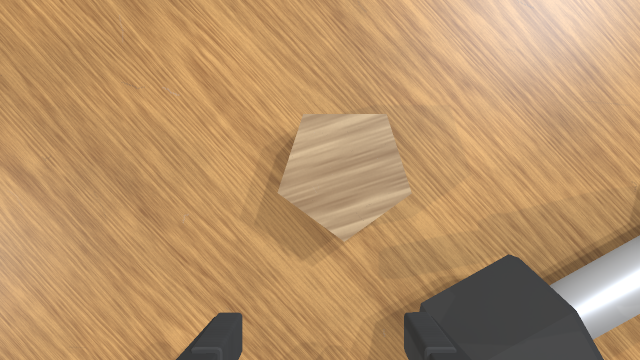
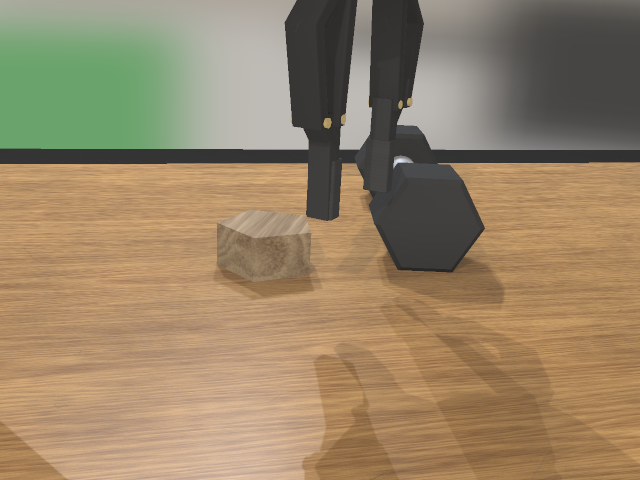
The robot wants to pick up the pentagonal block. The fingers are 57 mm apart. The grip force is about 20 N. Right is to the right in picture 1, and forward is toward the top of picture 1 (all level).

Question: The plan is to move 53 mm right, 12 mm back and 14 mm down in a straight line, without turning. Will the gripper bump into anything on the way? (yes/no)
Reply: yes
